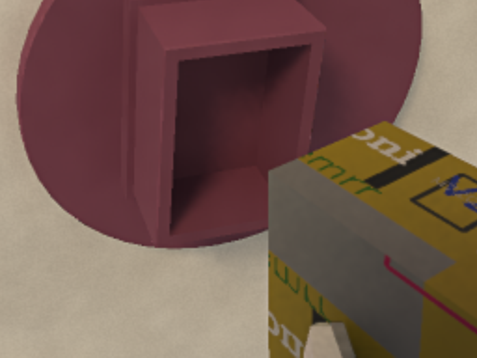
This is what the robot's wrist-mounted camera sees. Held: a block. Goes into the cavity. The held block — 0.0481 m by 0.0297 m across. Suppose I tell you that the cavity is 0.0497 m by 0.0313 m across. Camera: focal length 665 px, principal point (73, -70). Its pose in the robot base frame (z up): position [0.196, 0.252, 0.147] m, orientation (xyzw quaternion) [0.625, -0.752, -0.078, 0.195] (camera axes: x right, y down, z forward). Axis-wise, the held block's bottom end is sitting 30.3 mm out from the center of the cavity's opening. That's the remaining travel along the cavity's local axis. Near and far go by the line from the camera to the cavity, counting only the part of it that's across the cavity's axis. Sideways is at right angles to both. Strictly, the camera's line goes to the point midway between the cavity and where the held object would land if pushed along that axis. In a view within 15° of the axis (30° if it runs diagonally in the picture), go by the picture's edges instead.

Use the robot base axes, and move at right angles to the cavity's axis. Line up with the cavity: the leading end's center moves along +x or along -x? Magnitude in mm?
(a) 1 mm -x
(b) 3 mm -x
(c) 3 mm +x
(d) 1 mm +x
c

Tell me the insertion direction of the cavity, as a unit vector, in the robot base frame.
[0.00, 0.00, -1.00]

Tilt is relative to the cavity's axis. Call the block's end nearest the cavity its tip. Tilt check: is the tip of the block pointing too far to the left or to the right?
left

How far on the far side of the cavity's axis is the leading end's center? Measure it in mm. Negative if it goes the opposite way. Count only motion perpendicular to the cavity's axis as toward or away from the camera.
5

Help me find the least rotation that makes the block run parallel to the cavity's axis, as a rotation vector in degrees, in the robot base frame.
[-17, -6, 0]

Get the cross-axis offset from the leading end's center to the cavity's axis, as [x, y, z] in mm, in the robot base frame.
[3.2, 4.2, 0.0]

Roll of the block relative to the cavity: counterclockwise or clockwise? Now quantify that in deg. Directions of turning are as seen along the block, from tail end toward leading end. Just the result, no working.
1° counterclockwise
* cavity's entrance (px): (237, 144)
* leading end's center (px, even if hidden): (324, 253)
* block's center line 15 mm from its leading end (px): (392, 305)
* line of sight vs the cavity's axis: 46°
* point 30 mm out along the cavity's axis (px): (303, 246)
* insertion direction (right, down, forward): [-0.20, -0.36, 0.91]
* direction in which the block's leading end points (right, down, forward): [-0.45, -0.18, 0.87]
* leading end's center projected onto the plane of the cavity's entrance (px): (255, 150)
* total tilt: 18°
